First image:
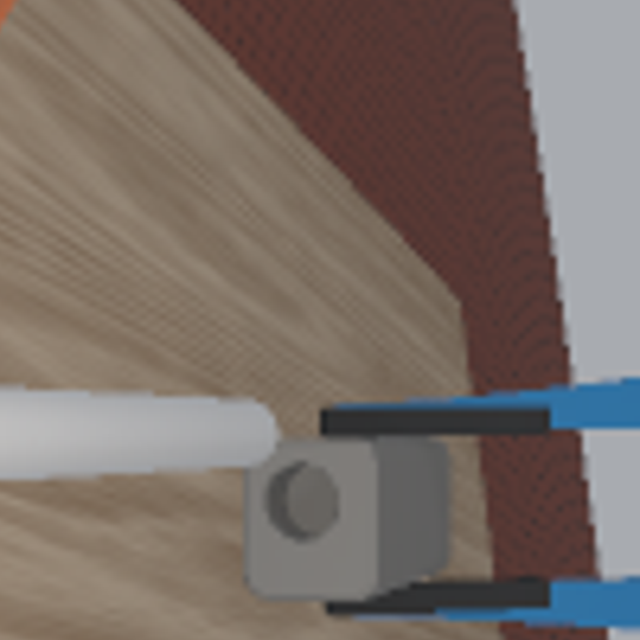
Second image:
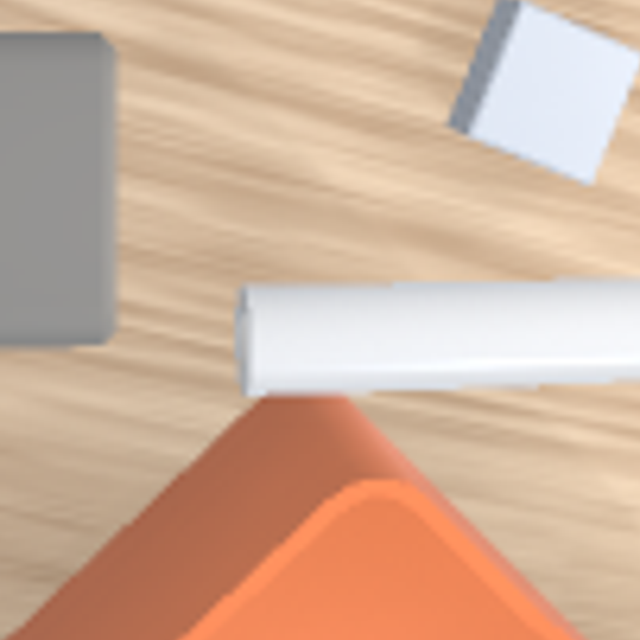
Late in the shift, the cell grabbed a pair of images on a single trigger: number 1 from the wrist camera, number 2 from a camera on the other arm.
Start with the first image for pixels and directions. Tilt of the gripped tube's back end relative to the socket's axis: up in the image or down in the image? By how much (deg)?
Up, 0.1 degrees
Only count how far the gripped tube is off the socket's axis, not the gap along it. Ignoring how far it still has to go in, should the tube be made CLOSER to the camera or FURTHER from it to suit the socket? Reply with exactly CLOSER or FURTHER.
CLOSER
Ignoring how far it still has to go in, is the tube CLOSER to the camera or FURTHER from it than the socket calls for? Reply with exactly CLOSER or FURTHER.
FURTHER
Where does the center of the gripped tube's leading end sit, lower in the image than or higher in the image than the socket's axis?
Higher
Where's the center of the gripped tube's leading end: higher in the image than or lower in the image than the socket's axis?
Higher
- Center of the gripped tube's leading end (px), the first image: x=246, y=433
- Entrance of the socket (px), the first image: x=300, y=502
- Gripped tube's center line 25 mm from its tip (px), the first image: x=184, y=433
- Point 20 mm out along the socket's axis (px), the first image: x=257, y=508
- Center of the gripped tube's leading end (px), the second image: x=242, y=340
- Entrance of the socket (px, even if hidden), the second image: x=108, y=221
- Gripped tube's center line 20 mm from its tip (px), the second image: x=450, y=335
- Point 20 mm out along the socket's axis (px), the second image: x=328, y=219
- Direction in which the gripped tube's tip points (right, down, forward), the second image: [-0.97, 0.00, -0.26]
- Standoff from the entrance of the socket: 13 mm
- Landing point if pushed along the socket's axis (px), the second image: x=106, y=343
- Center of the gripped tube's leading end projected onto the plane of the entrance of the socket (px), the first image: x=274, y=432
